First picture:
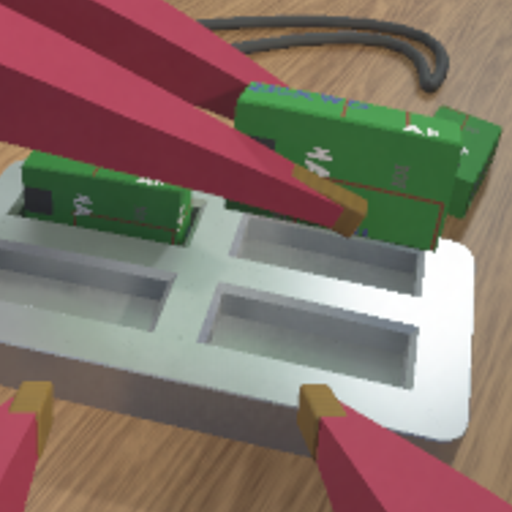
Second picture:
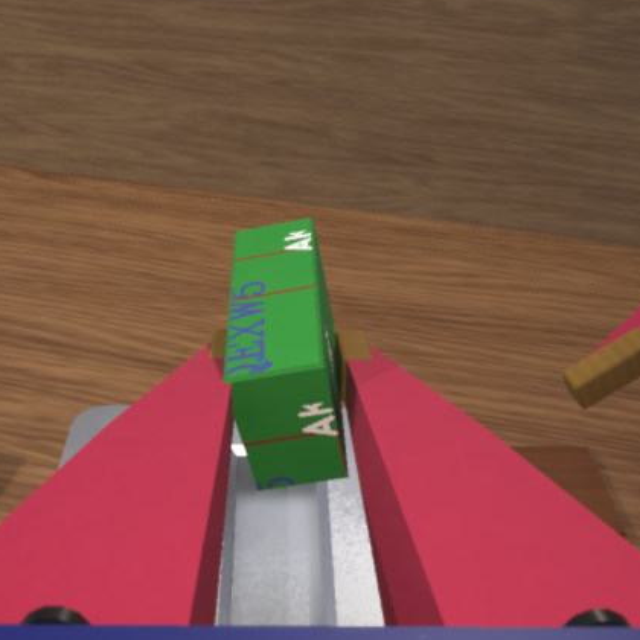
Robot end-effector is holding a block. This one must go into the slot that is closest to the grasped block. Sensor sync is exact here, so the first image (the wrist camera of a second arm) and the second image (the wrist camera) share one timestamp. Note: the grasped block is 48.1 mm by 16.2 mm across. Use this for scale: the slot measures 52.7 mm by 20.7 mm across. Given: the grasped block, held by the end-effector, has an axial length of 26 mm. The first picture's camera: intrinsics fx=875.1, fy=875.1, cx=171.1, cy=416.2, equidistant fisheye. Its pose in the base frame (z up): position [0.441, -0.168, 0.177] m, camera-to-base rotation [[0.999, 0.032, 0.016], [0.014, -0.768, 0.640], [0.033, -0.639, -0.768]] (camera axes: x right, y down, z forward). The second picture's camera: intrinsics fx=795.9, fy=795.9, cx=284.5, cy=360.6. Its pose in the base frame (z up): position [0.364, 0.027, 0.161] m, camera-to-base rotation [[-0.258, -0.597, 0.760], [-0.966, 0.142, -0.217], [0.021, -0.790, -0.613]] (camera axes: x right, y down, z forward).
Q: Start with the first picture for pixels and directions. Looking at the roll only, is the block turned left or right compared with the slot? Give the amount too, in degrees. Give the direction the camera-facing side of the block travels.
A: 0°
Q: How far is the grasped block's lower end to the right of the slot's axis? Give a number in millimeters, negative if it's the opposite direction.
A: -0.5
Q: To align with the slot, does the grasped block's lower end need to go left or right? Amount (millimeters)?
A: right, 0.5 mm
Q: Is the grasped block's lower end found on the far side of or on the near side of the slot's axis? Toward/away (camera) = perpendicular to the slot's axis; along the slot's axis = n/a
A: near side
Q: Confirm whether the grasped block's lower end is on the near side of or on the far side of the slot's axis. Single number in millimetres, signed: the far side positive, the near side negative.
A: -3.9
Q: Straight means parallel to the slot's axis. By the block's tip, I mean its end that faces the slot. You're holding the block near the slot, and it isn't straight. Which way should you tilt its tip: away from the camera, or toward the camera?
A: away
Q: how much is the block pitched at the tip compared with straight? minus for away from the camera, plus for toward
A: +13°
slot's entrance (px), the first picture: (312, 333)
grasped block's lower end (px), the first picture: (333, 217)
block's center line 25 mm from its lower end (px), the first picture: (352, 114)
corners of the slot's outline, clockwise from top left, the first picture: (223, 287), (412, 329), (406, 383), (205, 338)
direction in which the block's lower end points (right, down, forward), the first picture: [-0.08, 0.79, 0.61]
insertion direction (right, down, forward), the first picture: [-0.03, 0.64, 0.77]
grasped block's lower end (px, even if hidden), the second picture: (300, 396)
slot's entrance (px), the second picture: (277, 530)
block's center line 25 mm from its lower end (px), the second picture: (274, 293)
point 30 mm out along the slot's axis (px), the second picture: (279, 435)
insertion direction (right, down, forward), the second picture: [-0.02, 0.79, 0.61]
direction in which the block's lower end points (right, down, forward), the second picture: [0.20, 0.77, 0.61]
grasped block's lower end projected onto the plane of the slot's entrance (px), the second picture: (294, 532)
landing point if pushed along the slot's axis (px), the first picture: (308, 343)
